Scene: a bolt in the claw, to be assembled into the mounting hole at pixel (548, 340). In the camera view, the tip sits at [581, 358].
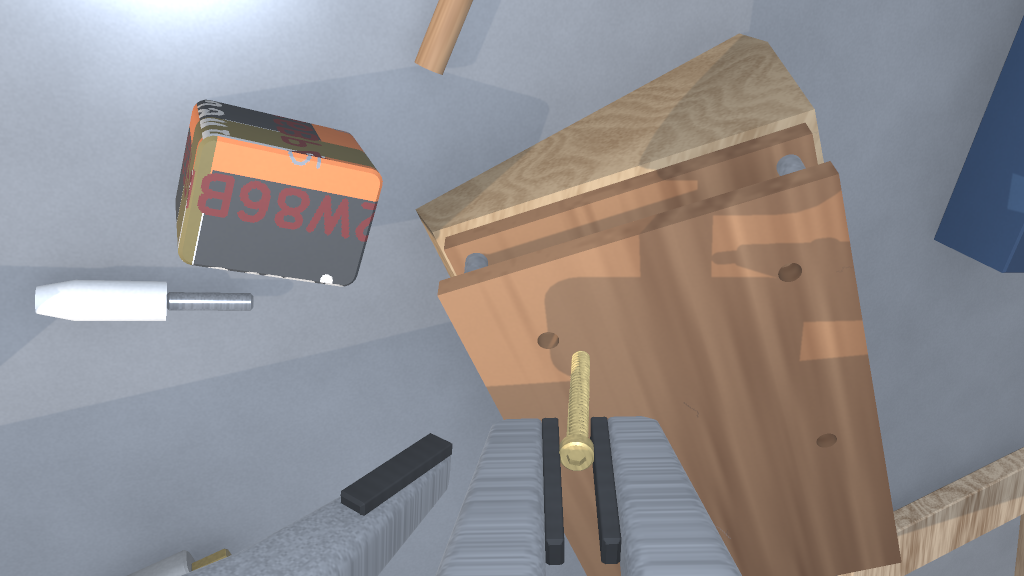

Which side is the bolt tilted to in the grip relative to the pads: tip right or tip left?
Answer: right
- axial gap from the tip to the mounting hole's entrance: 33.6 mm
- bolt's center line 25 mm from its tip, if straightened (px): [591, 480]
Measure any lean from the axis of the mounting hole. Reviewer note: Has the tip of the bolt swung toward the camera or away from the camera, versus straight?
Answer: The tip has swung 11.2° away from the camera.
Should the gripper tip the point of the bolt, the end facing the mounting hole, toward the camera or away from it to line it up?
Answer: Toward the camera
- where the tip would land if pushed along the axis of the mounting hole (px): [570, 243]
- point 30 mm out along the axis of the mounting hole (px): [552, 447]
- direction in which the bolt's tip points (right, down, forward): [0.10, -0.42, 0.90]
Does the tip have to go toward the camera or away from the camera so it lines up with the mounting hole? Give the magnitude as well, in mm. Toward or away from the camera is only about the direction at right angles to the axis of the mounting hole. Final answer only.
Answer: away, 23.9 mm
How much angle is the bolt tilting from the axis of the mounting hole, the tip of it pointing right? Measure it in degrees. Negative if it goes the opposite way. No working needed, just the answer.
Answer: +4.2
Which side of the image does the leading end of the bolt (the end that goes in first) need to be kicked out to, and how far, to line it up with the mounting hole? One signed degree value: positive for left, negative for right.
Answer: 4.2°
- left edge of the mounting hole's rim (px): [537, 341]
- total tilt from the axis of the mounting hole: 12.0°
